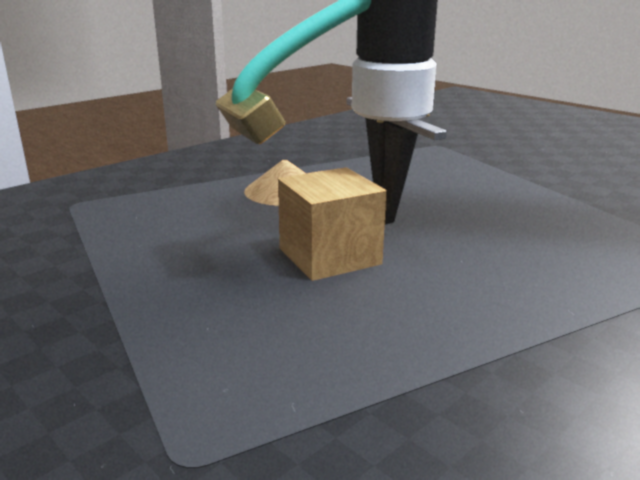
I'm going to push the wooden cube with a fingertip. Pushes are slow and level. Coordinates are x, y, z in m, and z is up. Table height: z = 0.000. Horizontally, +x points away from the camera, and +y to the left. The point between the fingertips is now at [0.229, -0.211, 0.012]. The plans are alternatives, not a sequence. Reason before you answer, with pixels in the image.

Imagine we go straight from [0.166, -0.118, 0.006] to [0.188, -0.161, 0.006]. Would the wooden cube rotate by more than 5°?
Center of mass: [330, 221]
Path: [269, 261] to [327, 249]
Looking along the push, its line passes 0.001 m left of the center of mass.
That leaves almost no lever to turn it.
Answer: No

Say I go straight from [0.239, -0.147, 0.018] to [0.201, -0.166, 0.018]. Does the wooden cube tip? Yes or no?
Center of mass: [330, 221]
Path: [309, 210] to [333, 228]
The push is 0.018 m up, and the edge of the base is 0.031 m past the center of mass.
Tipping takes table friction over about 1.7, and most tables have less.
Answer: No

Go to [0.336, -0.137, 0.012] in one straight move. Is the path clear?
Path of the gripper's tip: [385, 222] to [301, 179]
Height above the table: 0.012 m to 0.012 m
After 0.111 m, a finger hits the cone at [306, 184].
Answer: No.
